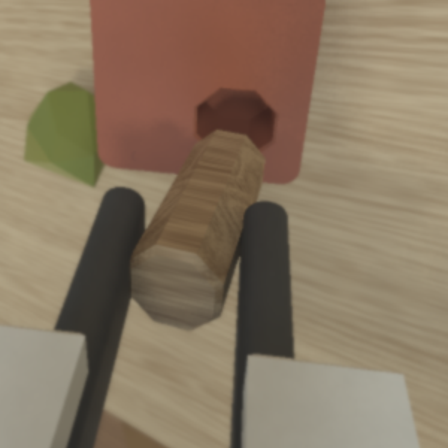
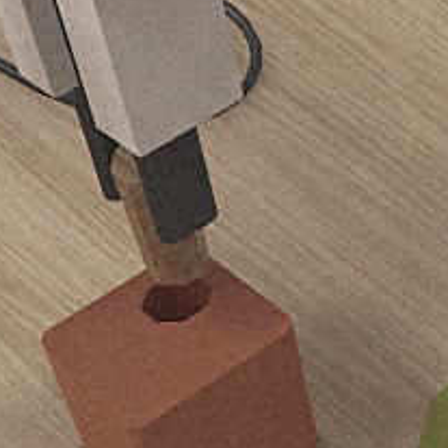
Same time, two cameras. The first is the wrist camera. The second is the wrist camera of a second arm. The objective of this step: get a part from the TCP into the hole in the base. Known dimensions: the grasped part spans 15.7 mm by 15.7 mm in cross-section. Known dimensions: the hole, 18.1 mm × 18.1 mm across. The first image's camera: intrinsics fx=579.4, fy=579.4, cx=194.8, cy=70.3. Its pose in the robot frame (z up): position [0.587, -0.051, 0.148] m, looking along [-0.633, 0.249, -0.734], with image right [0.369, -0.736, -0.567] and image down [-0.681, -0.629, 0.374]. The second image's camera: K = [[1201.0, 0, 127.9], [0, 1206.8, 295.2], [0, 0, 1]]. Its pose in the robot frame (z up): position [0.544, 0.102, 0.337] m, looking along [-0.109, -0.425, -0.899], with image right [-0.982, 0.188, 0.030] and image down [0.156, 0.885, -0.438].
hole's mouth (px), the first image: [235, 125]
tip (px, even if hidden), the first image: [229, 161]
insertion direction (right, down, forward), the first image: [0.11, -0.47, 0.88]
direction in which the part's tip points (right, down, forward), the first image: [0.27, -0.36, 0.89]
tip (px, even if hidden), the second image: [178, 263]
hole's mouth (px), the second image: [176, 296]
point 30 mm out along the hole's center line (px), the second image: [149, 208]
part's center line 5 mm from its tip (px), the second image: [175, 251]
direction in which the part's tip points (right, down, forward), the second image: [0.23, 0.60, 0.77]
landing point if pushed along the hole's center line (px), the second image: [187, 291]
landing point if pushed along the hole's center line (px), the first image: [231, 136]

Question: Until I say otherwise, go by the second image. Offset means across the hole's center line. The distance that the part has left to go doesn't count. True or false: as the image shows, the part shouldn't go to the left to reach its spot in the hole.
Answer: False

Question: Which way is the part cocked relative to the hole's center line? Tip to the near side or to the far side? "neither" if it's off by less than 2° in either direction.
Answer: far side

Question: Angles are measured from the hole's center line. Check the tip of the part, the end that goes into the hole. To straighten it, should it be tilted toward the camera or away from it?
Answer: Toward the camera

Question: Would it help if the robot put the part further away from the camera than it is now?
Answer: No

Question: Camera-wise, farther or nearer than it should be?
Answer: Farther

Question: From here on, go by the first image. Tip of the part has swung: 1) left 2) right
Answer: 2

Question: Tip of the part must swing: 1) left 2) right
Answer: 1
